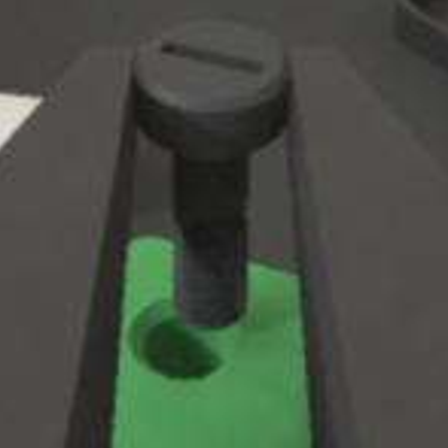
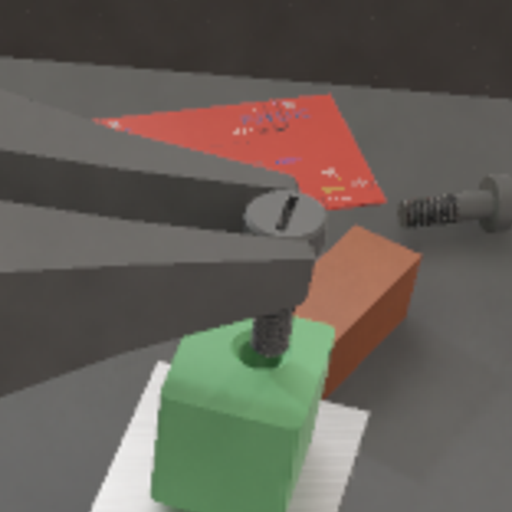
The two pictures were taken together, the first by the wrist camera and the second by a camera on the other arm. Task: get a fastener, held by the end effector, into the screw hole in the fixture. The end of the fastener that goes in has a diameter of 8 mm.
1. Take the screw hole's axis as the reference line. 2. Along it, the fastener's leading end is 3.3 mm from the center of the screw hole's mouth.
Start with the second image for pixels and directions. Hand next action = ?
Shift the fastener 1.5 mm left and 2.3 mm to the far side. Then push it straight in.
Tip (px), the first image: (210, 305)
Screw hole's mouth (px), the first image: (186, 335)
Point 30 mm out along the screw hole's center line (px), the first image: (184, 95)
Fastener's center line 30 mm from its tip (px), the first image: (211, 67)
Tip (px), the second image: (269, 344)
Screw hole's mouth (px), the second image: (261, 348)
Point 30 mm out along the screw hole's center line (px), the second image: (282, 224)
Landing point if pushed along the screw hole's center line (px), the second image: (267, 357)
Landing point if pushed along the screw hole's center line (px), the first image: (210, 329)
